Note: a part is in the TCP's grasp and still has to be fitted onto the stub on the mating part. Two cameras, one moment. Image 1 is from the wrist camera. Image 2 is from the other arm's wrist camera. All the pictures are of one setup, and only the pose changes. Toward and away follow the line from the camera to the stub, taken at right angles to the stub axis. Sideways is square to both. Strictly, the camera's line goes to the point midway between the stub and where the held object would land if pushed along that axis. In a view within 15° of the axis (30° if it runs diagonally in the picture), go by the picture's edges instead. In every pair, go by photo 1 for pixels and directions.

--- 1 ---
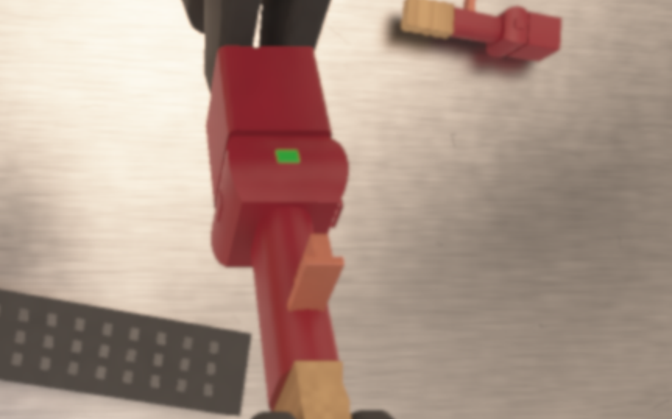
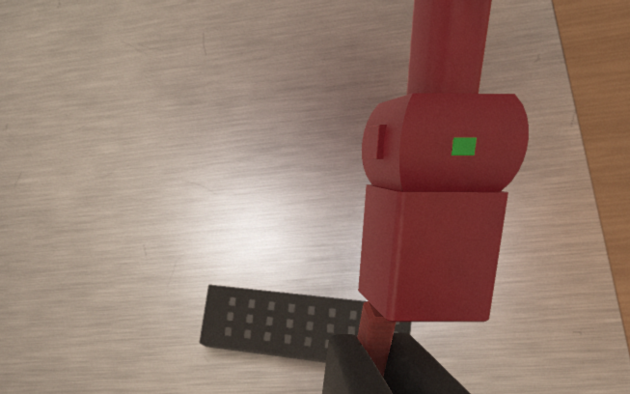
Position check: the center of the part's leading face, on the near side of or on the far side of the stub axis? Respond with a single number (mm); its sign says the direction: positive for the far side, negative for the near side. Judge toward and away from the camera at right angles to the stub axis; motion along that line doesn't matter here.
-7
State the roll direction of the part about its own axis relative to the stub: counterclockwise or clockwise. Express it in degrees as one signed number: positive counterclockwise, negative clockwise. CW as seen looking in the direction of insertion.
0.0
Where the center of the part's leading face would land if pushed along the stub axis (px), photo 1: (251, 77)

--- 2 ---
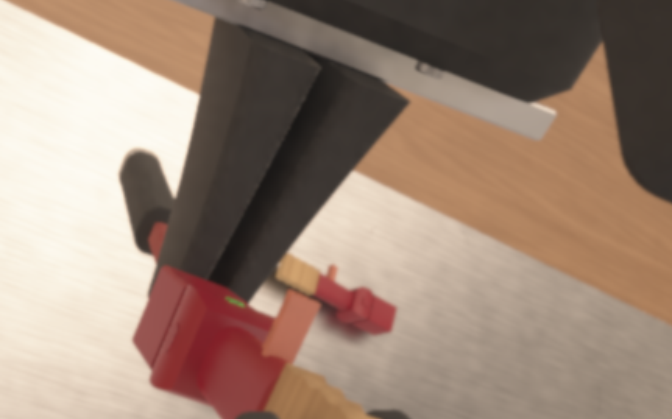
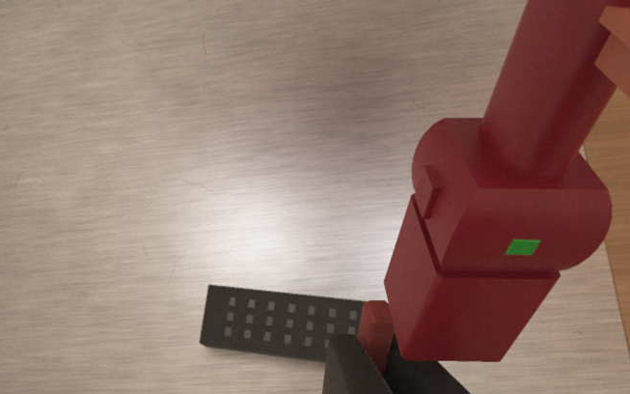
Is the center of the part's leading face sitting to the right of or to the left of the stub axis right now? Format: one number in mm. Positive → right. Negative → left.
-1
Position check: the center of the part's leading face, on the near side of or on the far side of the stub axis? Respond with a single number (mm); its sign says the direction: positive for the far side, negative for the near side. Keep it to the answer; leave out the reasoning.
-10
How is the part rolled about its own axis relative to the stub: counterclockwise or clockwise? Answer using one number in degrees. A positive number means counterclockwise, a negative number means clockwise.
-3.1
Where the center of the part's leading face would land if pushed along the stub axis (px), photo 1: (178, 309)

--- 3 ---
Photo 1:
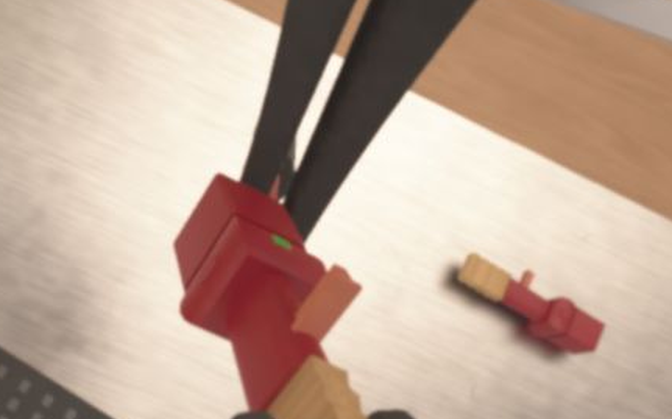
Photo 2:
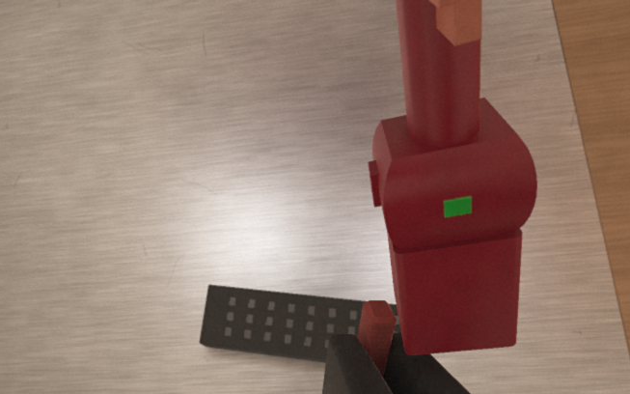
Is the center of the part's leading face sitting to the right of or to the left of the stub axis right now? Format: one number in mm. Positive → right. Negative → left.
-6
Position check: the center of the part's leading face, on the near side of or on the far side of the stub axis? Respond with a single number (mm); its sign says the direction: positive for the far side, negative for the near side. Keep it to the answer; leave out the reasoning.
-9
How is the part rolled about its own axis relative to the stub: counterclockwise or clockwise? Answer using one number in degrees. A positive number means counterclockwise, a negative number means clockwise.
-10.1
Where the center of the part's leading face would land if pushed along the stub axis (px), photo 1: (229, 218)

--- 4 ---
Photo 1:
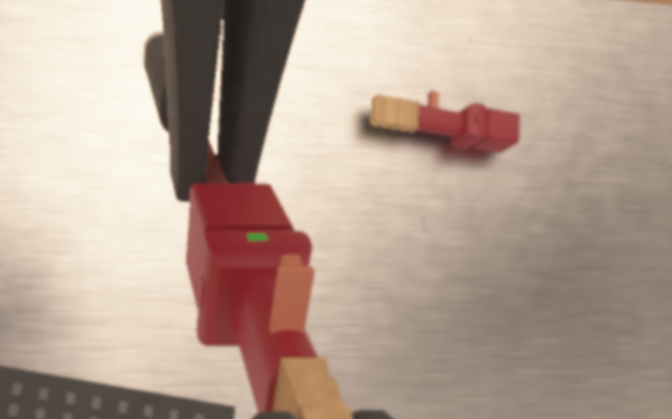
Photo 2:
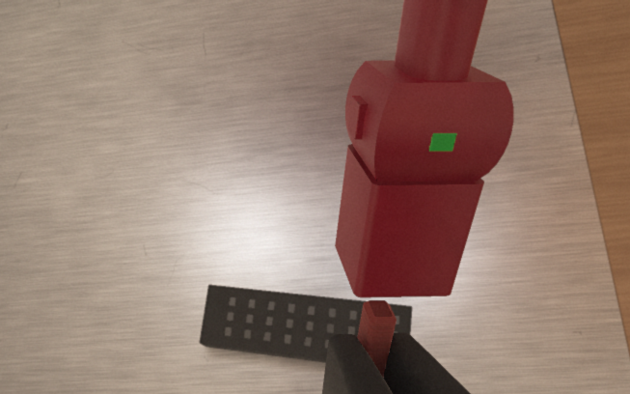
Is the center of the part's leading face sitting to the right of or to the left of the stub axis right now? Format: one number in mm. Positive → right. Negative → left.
0
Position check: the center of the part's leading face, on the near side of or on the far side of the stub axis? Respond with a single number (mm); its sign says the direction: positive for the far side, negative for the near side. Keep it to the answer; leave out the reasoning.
0
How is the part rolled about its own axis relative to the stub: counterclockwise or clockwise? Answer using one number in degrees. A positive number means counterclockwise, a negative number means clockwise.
0.0
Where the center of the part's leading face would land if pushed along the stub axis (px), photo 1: (220, 208)
